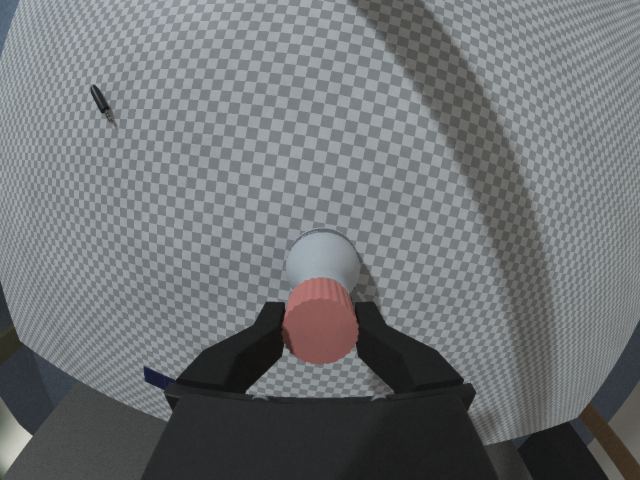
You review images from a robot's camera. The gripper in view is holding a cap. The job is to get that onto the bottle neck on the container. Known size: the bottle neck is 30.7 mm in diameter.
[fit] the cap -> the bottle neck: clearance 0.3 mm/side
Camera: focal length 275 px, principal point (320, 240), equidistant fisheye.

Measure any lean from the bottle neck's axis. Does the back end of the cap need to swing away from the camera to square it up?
Yes
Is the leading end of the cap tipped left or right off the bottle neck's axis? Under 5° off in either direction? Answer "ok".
ok
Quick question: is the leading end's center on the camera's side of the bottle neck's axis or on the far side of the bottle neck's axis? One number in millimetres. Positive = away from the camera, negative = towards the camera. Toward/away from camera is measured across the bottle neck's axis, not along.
0
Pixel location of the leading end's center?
(319, 307)
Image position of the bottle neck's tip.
(323, 300)
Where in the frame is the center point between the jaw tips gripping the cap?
(319, 317)
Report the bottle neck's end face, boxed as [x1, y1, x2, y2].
[297, 277, 349, 322]
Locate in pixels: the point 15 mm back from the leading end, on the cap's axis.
(319, 319)
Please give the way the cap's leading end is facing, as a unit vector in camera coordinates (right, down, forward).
[-0.01, -0.18, 0.98]
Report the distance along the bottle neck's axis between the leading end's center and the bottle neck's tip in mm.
8 mm
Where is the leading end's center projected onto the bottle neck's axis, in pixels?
(323, 307)
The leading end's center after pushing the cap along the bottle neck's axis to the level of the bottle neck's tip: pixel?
(319, 300)
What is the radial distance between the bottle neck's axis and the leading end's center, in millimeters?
2
